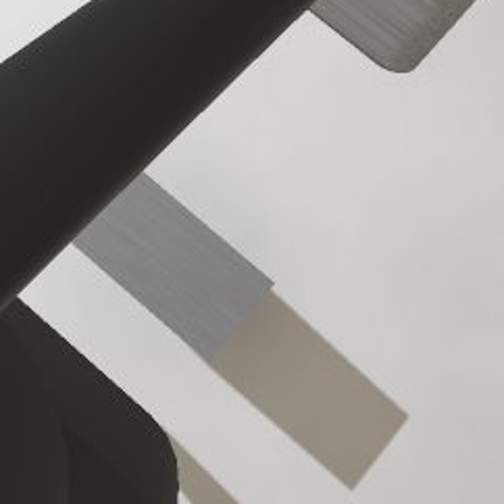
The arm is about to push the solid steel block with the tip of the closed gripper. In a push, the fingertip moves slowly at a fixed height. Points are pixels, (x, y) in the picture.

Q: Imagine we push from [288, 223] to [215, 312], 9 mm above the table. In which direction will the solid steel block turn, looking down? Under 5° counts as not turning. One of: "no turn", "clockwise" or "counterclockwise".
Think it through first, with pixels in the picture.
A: In the picture, it goes mostly down.
The center of mass is at [167, 257].
The push's line passes right of the center of mass.
Pushing down, right of the center of mass, turns it clockwise.
Answer: clockwise
